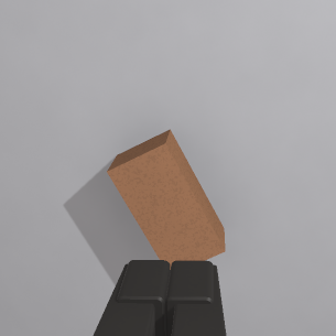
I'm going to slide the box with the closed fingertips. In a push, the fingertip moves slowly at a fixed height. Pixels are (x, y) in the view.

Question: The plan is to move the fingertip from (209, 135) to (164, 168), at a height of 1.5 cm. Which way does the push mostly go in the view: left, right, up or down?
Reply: left

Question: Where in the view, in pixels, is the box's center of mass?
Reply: (169, 202)

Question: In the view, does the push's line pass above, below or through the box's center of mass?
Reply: Above it

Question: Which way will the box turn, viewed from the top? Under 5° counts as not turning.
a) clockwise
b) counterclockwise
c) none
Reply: b
